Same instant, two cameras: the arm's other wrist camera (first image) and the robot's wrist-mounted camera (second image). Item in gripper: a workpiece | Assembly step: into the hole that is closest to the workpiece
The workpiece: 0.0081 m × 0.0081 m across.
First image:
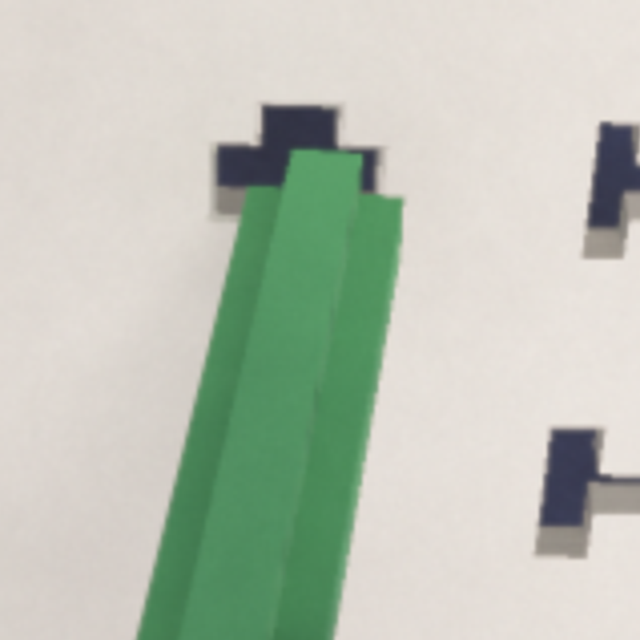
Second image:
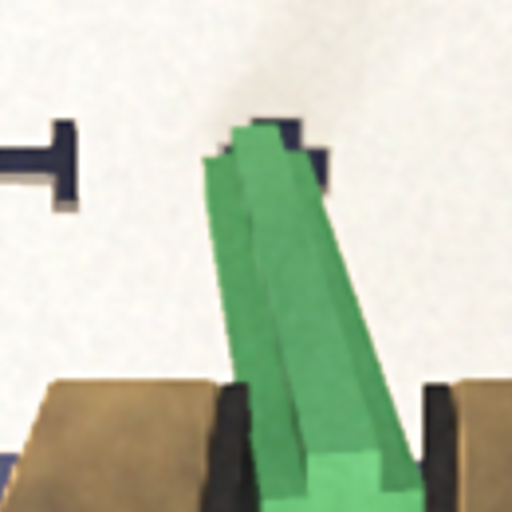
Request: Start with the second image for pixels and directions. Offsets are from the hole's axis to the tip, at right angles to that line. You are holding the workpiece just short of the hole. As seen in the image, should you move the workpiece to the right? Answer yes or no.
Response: Yes

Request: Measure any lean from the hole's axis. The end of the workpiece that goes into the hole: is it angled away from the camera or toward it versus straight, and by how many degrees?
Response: Away from the camera, 3°

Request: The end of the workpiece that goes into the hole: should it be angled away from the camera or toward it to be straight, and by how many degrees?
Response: Toward the camera, 3°

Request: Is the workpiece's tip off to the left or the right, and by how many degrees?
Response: The left, 8°

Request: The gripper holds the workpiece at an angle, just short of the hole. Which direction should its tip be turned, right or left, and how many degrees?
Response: Right, 8 degrees

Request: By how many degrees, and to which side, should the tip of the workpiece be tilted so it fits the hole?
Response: 8° to the right
